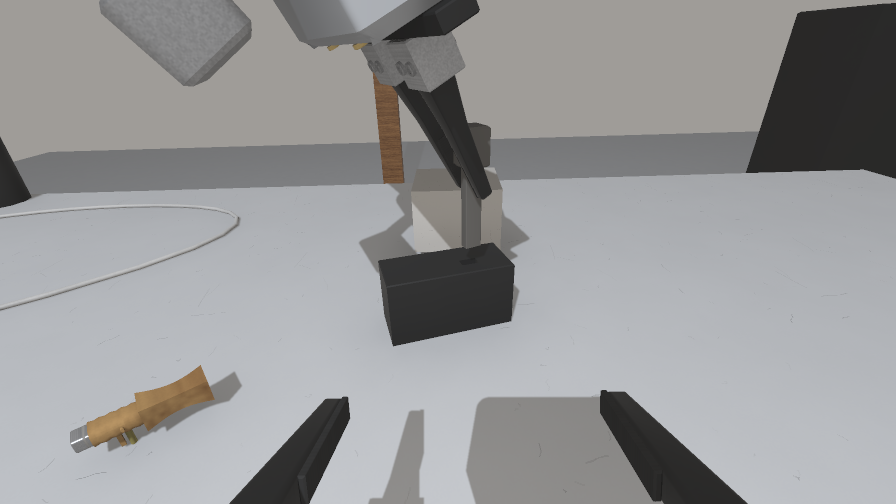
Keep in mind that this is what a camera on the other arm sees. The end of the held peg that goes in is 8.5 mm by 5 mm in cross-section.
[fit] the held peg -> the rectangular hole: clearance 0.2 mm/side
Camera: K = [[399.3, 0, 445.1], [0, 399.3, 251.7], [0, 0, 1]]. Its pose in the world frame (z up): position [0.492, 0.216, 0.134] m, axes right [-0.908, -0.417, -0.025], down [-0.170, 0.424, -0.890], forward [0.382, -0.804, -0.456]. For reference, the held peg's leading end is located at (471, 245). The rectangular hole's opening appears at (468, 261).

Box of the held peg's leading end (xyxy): [461, 241, 481, 249]
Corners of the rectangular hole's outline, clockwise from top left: (458, 260), (475, 257), (478, 262), (462, 265)
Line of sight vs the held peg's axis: 64°
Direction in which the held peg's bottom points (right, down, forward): [0.03, 0.89, 0.46]
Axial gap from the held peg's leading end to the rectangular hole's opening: 11.0 mm
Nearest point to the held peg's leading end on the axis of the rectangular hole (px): (468, 242)
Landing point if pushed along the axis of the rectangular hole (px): (471, 264)
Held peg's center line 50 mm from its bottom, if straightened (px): (471, 142)

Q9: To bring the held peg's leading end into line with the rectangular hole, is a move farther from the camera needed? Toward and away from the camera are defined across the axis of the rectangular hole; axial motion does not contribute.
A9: Yes

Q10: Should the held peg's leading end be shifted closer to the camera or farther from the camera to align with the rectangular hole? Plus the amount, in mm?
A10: Farther, 3.1 mm

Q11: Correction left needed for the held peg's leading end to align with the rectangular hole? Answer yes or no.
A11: Yes

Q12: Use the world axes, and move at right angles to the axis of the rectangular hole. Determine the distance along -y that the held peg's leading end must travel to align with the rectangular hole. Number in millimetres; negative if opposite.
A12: 2.5

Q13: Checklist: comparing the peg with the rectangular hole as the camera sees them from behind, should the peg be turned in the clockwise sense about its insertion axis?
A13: Yes

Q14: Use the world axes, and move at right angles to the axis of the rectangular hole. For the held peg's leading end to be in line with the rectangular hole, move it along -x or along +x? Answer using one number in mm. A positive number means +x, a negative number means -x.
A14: 2.2

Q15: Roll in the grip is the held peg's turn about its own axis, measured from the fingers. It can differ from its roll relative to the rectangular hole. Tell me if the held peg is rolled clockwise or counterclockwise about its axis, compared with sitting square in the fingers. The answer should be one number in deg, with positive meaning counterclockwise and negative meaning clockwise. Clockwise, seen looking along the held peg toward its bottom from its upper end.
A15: 0

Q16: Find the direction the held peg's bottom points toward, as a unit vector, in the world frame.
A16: [0.00, 0.00, -1.00]

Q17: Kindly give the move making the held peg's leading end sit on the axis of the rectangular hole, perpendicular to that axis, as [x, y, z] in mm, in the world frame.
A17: [2.2, -2.5, 0.0]
